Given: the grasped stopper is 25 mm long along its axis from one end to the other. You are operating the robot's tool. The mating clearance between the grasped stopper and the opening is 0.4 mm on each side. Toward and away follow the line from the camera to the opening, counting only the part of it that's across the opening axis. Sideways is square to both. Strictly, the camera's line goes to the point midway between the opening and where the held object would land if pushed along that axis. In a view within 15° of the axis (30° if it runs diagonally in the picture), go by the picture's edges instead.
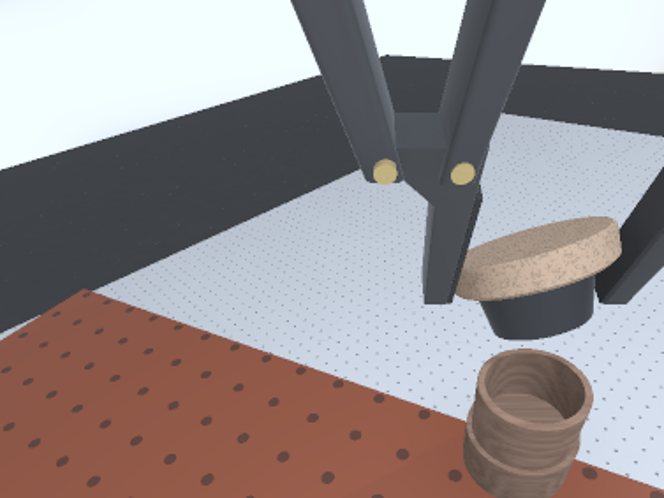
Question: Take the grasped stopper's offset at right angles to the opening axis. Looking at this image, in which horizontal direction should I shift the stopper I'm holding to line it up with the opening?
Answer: To the right.

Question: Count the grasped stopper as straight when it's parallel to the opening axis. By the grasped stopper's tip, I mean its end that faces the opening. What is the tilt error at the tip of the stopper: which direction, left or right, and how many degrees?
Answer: Right, 22°

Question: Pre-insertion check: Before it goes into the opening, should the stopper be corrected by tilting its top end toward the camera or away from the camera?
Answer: Its top end should be tilted 16° toward the camera.
